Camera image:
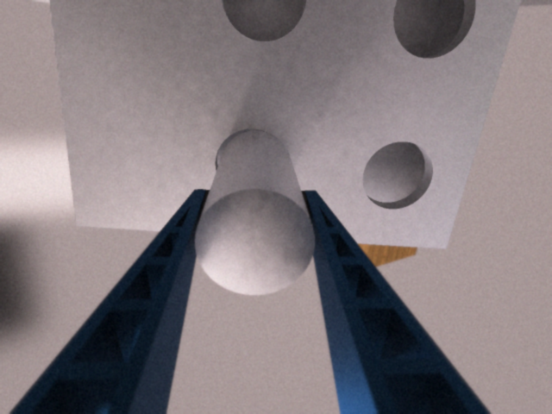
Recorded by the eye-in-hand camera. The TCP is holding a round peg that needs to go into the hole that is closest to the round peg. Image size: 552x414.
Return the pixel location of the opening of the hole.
(252, 165)
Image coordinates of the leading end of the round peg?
(256, 165)
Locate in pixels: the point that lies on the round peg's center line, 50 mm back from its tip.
(255, 215)
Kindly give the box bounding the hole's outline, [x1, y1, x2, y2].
[215, 128, 288, 199]
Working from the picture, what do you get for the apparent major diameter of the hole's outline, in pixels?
73 px
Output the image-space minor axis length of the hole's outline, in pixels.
70 px
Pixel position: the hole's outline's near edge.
(252, 128)
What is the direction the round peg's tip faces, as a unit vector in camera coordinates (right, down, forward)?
[-0.05, -0.38, 0.92]
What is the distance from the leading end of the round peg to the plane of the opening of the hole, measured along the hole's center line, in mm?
0 mm
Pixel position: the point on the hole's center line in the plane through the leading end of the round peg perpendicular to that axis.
(252, 165)
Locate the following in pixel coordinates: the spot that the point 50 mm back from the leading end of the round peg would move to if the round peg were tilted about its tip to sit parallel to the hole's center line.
(255, 215)
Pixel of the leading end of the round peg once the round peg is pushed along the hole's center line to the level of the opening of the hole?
(256, 165)
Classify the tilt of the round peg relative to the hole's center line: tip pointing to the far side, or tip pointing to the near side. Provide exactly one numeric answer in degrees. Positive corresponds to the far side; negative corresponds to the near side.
0
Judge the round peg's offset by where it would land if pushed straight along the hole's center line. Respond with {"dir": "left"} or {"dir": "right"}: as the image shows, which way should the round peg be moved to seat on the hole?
{"dir": "left"}
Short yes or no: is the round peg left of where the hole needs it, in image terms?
No
